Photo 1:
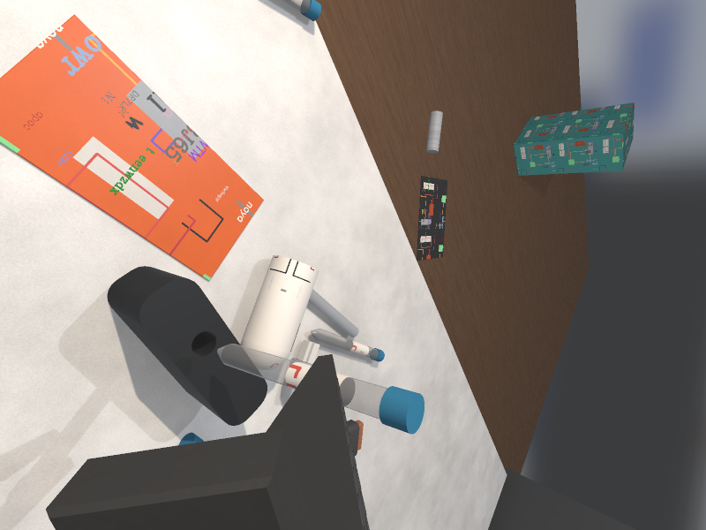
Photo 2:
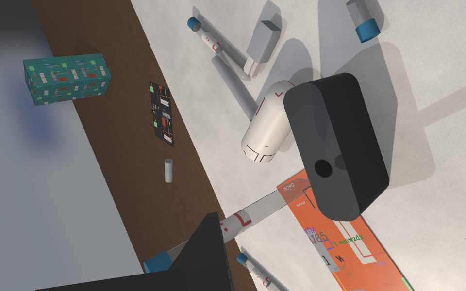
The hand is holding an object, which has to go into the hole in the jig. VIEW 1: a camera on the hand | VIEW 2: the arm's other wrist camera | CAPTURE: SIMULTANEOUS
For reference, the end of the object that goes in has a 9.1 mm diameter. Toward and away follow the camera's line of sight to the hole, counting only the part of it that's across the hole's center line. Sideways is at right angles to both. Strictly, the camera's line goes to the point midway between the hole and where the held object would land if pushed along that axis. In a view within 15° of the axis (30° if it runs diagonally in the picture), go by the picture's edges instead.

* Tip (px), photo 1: (219, 350)
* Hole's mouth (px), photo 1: (204, 343)
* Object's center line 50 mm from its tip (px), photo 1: (301, 377)
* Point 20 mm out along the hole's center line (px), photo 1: (226, 355)
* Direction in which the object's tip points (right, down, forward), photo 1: [-0.80, -0.04, 0.60]
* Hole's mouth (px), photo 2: (323, 168)
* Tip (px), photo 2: (309, 180)
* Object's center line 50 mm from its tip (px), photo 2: (240, 221)
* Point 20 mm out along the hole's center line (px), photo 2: (304, 180)
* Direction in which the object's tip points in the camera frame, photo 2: [0.79, -0.32, 0.52]
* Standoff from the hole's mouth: 16 mm
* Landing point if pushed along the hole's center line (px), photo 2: (324, 171)
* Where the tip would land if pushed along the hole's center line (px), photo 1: (202, 341)
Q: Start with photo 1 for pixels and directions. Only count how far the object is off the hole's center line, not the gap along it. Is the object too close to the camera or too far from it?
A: Too close
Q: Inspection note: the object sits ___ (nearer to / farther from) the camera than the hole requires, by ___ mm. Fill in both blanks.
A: Nearer to, 2 mm
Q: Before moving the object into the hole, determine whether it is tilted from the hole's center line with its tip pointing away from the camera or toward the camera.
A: Toward
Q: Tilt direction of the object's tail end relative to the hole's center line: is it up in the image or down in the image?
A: Up
